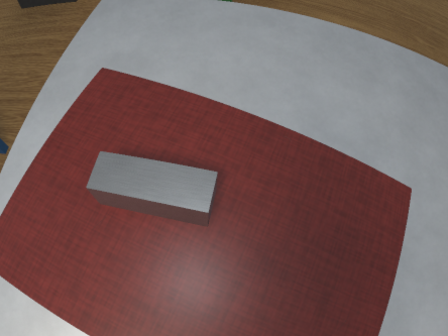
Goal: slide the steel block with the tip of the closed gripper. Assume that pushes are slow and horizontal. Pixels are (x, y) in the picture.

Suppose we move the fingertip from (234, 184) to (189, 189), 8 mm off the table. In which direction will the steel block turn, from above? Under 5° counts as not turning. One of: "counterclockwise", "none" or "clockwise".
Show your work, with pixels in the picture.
In the picture, it goes mostly left.
The center of mass is at (153, 188). Projected to the push's height, it's at (155, 194).
The push's line passes through the center of mass.
Pushing left, through the center of mass, slides it with almost no turn.
Answer: none
